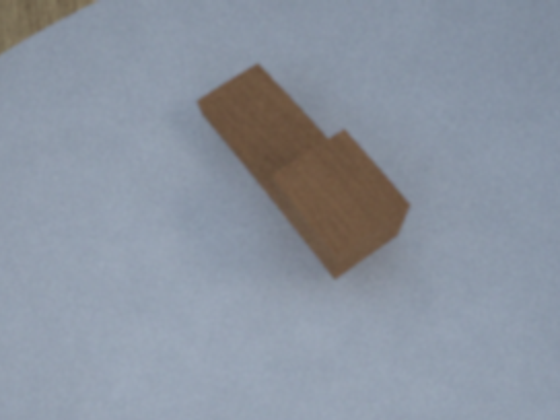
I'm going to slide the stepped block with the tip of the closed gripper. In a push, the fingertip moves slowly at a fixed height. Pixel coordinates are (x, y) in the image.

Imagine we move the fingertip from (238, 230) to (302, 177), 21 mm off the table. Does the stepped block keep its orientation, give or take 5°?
Yes.
